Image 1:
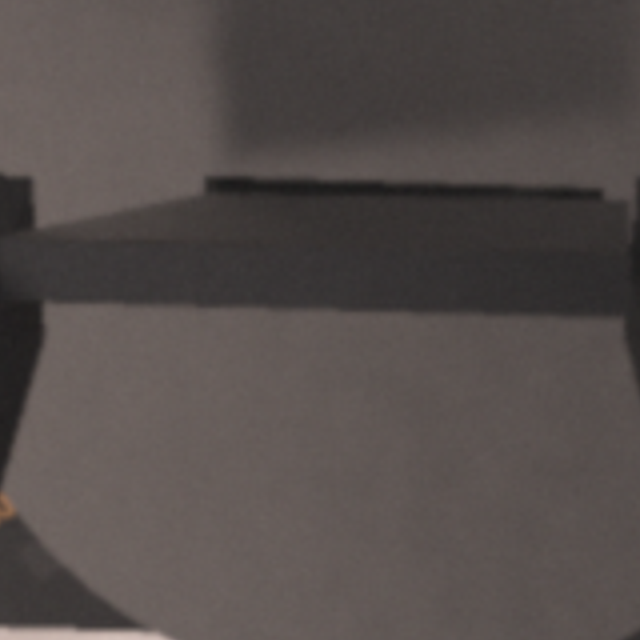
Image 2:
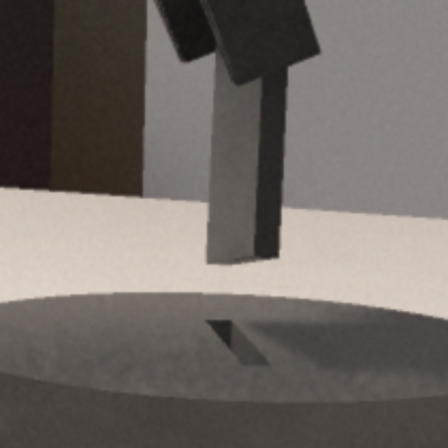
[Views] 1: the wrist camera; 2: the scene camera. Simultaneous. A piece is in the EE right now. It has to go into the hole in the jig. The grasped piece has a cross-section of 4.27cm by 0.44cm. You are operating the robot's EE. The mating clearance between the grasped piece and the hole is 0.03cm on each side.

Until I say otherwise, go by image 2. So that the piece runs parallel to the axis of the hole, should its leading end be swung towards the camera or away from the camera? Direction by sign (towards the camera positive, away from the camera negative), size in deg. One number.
-10.9
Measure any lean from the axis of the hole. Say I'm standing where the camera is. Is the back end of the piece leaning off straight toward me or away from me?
Away
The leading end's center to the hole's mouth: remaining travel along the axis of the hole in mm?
14.2 mm
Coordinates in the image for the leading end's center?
[240, 261]
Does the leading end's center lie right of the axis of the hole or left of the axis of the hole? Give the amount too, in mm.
0.2 mm right
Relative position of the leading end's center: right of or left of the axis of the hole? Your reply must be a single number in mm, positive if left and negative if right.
-0.2
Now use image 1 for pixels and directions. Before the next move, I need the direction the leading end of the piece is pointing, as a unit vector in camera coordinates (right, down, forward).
[0.18, 0.04, 0.98]
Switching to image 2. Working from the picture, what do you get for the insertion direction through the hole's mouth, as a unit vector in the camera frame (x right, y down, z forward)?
[-0.01, 1.00, 0.09]
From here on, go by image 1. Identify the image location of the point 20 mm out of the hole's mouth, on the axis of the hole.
[413, 228]
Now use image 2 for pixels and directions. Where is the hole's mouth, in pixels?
[237, 341]
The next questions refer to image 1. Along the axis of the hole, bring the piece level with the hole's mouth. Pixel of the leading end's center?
[404, 202]
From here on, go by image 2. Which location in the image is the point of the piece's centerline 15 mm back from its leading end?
[244, 176]
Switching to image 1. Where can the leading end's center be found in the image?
[410, 218]
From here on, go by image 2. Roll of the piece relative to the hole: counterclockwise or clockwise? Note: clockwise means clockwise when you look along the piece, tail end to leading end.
counterclockwise
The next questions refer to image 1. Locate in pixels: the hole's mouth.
[403, 204]
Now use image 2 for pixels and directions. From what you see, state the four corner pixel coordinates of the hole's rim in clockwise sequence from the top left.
[204, 320], [231, 320], [272, 366], [243, 365]
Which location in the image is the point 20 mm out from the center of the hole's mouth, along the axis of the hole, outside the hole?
[240, 228]
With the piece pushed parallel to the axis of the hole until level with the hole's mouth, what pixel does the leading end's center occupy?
[238, 342]
